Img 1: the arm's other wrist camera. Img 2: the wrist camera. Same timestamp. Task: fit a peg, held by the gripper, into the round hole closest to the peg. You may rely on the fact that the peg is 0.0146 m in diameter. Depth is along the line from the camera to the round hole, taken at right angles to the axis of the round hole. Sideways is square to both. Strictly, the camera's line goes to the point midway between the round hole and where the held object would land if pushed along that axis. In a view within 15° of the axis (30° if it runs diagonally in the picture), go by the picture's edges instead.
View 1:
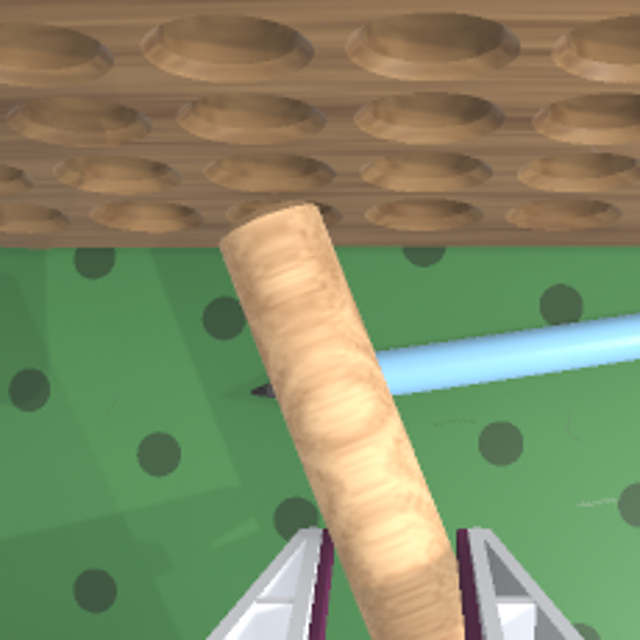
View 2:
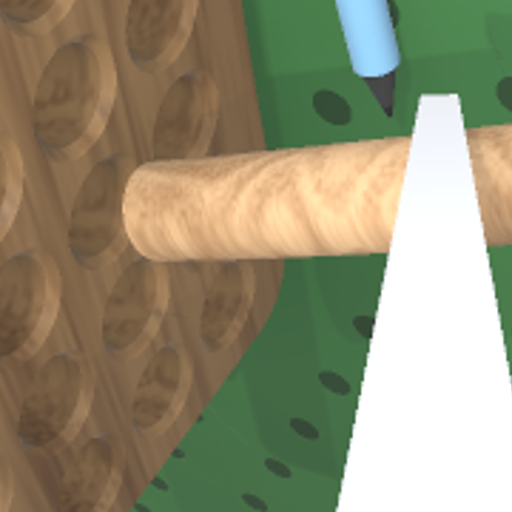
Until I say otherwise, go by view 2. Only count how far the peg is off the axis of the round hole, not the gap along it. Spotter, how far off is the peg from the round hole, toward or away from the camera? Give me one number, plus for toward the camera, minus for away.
-2.8 mm
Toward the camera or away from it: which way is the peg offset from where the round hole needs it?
Away
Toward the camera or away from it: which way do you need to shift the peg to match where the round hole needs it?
Toward
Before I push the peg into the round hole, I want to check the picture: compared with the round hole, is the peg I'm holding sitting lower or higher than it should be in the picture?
higher
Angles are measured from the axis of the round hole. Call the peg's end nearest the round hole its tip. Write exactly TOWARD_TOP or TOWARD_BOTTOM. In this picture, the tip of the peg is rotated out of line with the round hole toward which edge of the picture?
TOWARD_BOTTOM
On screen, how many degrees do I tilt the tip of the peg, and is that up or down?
16°, up
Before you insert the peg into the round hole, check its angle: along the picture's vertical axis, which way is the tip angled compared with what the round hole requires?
Down
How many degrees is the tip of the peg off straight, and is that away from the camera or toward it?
15°, away from the camera
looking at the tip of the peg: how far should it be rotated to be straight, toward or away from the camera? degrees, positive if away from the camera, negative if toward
-15°
